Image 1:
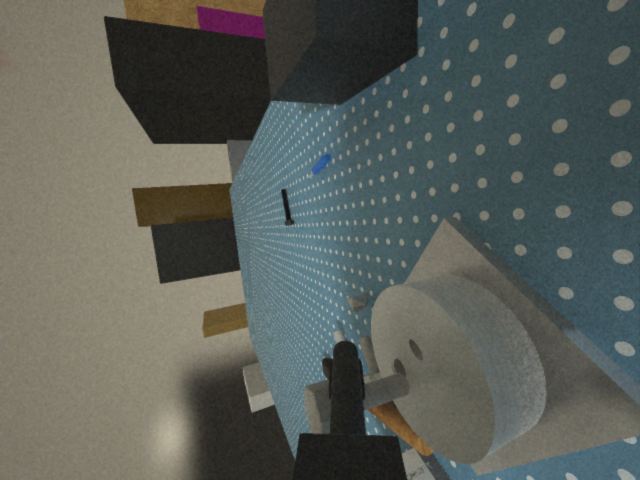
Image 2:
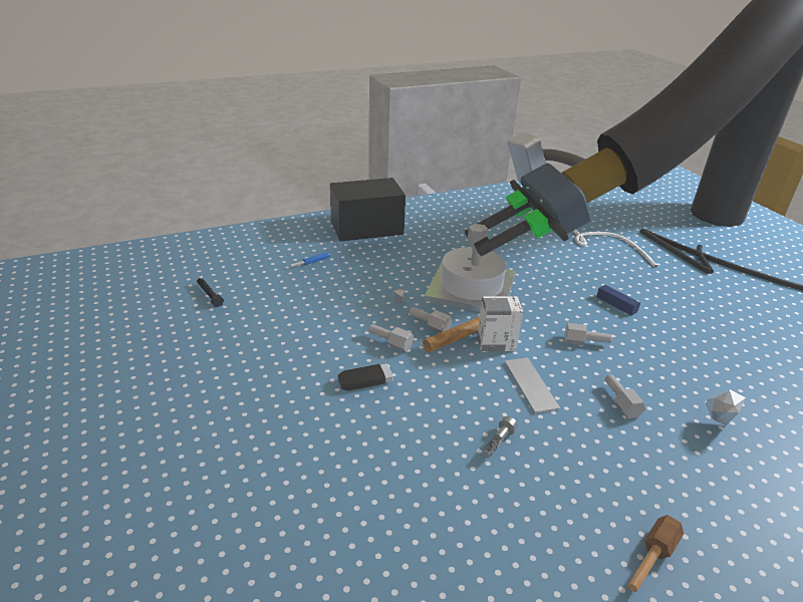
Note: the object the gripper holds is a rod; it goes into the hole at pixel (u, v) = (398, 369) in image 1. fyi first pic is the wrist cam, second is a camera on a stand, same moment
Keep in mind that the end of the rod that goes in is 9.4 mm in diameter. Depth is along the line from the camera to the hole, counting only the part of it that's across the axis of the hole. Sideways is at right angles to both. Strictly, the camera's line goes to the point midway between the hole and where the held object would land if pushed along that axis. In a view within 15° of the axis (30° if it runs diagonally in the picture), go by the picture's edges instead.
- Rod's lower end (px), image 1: [404, 383]
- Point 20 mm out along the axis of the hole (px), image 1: [363, 382]
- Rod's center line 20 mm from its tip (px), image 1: [366, 396]
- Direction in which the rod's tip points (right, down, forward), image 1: [0.93, -0.08, 0.37]
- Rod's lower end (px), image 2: [475, 264]
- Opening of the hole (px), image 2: [467, 268]
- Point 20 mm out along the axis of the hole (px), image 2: [469, 252]
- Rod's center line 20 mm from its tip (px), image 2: [476, 248]
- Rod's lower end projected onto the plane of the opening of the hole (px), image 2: [475, 267]
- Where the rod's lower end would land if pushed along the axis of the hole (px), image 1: [410, 380]
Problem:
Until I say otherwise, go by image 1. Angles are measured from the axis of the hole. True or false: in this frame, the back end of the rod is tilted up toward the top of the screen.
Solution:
True
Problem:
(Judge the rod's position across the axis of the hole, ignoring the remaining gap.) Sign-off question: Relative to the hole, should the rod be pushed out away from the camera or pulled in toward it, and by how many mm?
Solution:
Out away from the camera, 6.3 mm
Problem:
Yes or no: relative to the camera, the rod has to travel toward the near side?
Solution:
No
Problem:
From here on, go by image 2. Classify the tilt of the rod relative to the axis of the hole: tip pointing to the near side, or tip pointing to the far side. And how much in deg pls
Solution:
2 degrees to the near side
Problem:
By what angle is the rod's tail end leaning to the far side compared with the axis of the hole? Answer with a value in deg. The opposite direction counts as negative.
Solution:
2
